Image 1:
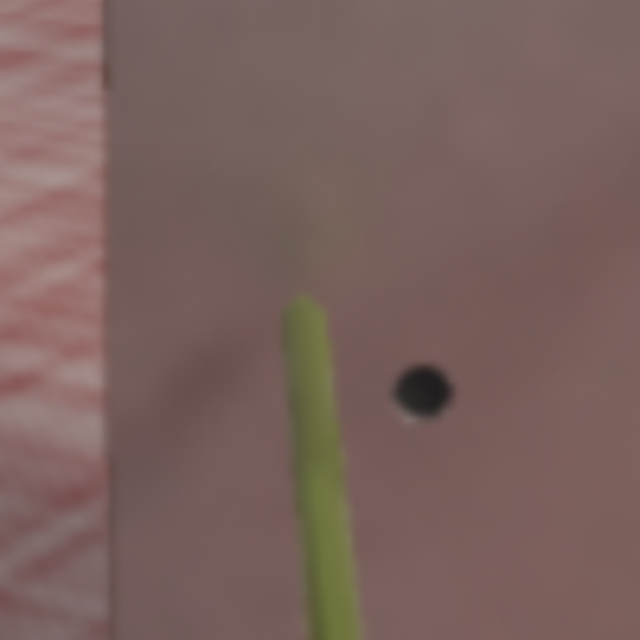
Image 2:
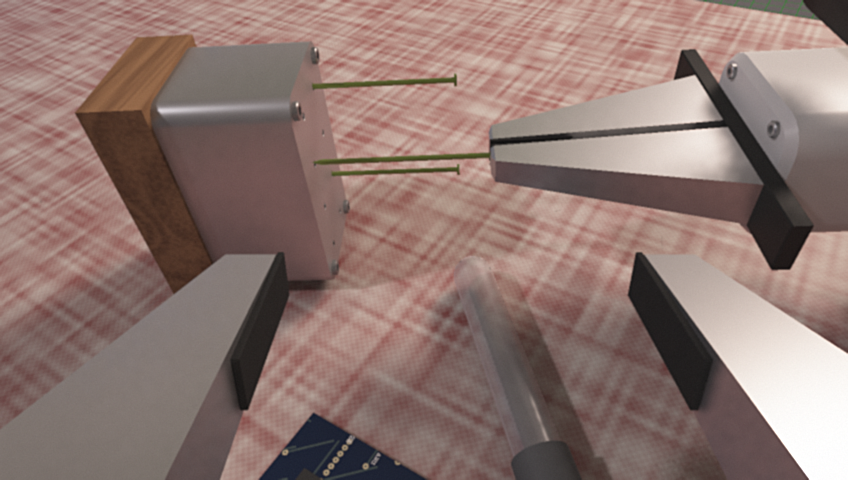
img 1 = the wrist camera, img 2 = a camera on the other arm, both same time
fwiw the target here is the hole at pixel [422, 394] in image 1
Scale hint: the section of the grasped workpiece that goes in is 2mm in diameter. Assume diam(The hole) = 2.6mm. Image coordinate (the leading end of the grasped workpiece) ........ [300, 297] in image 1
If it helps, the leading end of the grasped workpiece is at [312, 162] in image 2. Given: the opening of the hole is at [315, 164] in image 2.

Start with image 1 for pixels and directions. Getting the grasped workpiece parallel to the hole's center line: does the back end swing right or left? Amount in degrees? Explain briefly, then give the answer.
Tip at [300, 297]
30 mm back along its center line: [328, 581]
If it were straight, that would be at [316, 576]
The difference has a component of 11.2 px right
At about 27.52 px/mm, that's 11.2 / 27.52 = 0.4 mm
Its back end leans asin(0.4 / 30) = 1° that way, so its tip points left
=> Left, 1°
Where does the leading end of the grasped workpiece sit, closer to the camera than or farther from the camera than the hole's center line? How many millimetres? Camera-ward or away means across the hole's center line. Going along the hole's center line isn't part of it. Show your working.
Image 1: tip at [300, 297], hole at [422, 394]
Image 2: tip at [312, 162], hole at [315, 164]
Let g be the gap along the axis, d the offset away from image 1's camera, and s the offset to the right in image 1
s ≈ -5.0 mm
In image 1 it looks -5.0 mm out along the axis: 0.36 g + 0.93 d + 0.04 s = -5.0
In image 2 it looks -0.8 mm out along the axis: 0.97 g + 0.16 d + 0.17 s = -0.8
Solving: g = 1.0 mm, d = -5.5 mm
=> Closer, 5.5 mm
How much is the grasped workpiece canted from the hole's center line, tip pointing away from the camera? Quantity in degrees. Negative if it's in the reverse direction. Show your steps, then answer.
Tip at [300, 297]
30 mm back along its center line: [328, 581]
If it were straight, that would be at [316, 576]
The difference has a component of 6.1 px farther from the camera
At about 25.13 px/mm, that's 6.1 / 25.13 = 0.2 mm
Its back end leans asin(0.2 / 30) = 0° that way
=> 0
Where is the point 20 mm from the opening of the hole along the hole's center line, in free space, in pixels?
[448, 576]
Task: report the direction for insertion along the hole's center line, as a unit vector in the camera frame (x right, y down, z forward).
[0.01, -0.47, 0.89]
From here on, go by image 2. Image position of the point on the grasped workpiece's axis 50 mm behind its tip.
[458, 156]
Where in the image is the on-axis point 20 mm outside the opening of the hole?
[370, 162]
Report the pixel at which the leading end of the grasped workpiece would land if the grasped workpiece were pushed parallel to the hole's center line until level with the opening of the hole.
[309, 162]
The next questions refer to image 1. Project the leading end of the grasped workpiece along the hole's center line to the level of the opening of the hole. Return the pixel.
[300, 289]
